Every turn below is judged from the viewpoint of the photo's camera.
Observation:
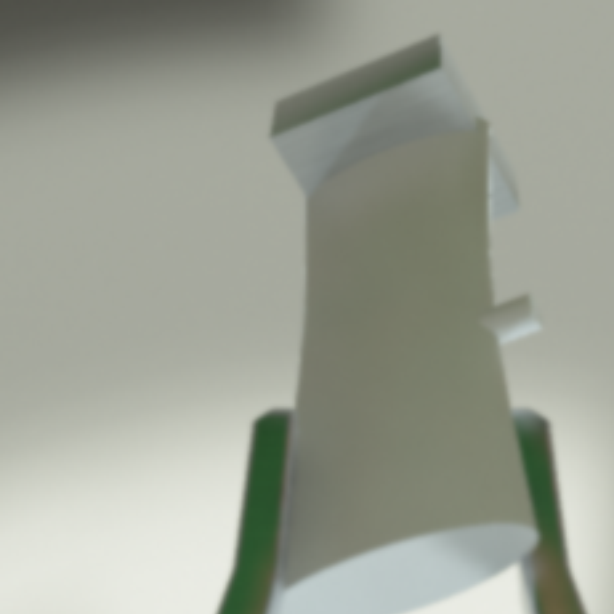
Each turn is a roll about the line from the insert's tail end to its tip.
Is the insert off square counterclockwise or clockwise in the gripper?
counterclockwise

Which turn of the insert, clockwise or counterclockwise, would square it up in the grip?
clockwise
